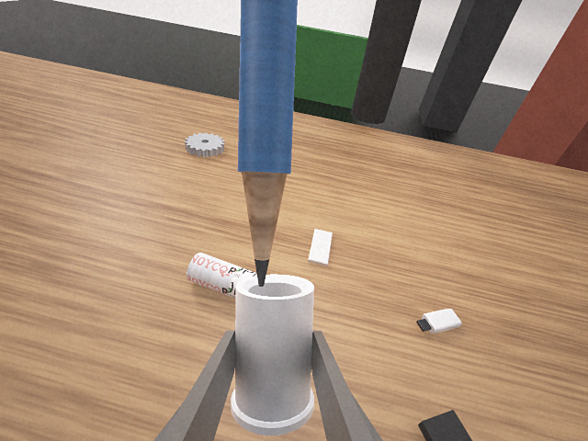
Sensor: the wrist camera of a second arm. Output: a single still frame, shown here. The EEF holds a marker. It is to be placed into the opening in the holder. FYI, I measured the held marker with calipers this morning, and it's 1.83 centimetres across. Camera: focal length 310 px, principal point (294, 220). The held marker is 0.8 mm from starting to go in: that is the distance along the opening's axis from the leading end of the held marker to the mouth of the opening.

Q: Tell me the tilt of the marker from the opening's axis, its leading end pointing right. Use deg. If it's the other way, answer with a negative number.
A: -0.8

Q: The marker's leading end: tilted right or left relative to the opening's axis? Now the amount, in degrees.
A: left, 0.8 degrees

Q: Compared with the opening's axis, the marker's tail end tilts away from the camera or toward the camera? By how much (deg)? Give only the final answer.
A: toward, 0.4 degrees

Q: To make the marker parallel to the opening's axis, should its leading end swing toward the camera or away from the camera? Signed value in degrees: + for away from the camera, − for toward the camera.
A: -0.4

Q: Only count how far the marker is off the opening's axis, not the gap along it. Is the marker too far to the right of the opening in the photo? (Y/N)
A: N

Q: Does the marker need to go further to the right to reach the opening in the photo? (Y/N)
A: Y

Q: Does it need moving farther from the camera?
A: Yes.
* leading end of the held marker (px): (261, 285)
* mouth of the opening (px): (275, 285)
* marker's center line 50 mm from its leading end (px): (265, 144)
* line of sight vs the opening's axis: 71.8 degrees
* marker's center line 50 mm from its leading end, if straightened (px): (263, 144)
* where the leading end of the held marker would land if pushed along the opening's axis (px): (261, 287)
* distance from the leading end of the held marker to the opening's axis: 5.8 mm
